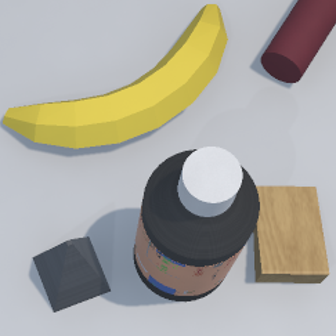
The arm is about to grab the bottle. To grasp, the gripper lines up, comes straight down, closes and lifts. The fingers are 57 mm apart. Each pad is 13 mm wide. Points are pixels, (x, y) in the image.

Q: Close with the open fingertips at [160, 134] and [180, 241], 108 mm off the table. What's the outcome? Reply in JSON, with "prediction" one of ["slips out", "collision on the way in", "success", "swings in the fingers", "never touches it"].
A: {"prediction": "slips out"}
